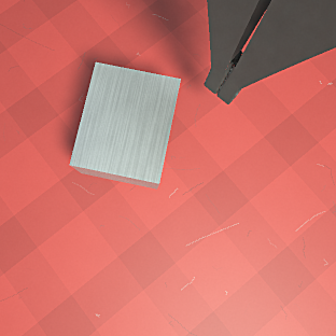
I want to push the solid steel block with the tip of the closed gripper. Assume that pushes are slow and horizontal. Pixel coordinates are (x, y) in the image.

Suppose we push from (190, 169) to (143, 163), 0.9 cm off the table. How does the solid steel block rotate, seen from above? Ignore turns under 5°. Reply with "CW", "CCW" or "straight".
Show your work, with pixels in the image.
In the image, it goes mostly left.
The center of mass is at (128, 129).
The push's line passes below the center of mass.
Pushing left, below the center of mass, turns it clockwise.
Answer: CW
